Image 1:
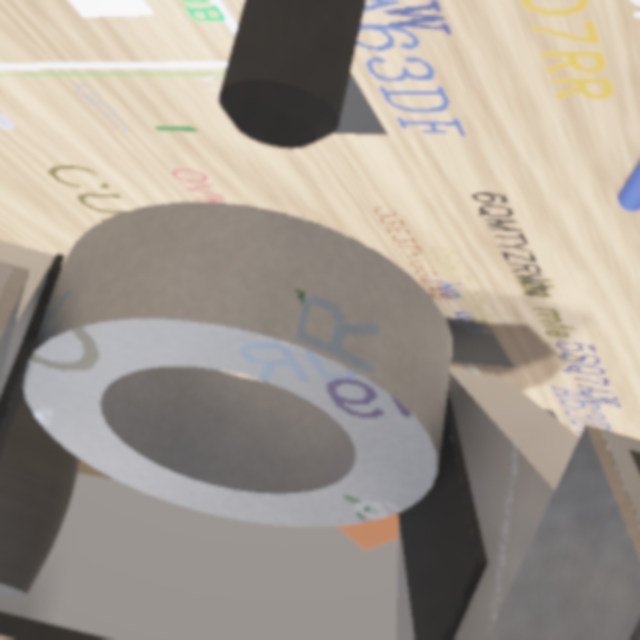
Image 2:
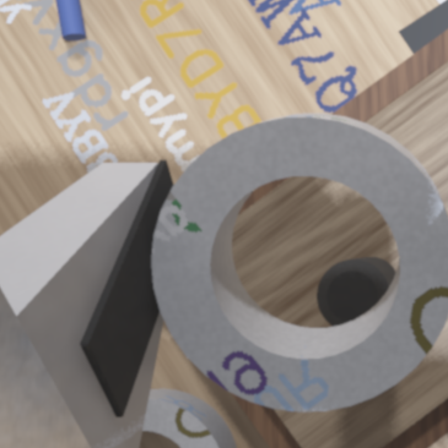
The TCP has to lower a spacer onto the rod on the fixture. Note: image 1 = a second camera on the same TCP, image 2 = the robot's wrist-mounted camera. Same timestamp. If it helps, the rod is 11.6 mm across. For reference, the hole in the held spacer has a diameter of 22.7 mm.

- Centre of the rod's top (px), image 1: [274, 128]
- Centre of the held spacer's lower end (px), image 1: [254, 320]
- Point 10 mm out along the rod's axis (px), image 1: [249, 227]
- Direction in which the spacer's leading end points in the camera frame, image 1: [0.19, -0.75, 0.63]
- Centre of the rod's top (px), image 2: [352, 296]
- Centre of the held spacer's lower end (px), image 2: [316, 248]
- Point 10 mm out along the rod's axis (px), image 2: [345, 301]
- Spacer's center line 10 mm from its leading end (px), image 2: [307, 266]
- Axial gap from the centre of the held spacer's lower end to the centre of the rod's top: 15.8 mm
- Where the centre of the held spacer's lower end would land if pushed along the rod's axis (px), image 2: [331, 248]
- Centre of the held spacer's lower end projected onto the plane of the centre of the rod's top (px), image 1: [290, 168]

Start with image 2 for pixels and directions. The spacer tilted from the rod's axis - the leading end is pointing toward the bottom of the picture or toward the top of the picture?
Up

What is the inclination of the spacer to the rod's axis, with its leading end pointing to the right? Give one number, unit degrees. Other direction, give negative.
-2

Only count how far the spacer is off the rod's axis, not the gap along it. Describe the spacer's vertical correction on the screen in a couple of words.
Move it down

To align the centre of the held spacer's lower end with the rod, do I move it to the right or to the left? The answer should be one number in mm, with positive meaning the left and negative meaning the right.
-3.3

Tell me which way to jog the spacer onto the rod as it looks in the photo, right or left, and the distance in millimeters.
Right, 3.3 millimeters

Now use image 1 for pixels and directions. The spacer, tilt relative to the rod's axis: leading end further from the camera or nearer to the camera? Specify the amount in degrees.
13° further

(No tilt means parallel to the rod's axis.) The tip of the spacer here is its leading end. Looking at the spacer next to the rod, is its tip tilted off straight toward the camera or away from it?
Its tip is tilted off away from the camera.
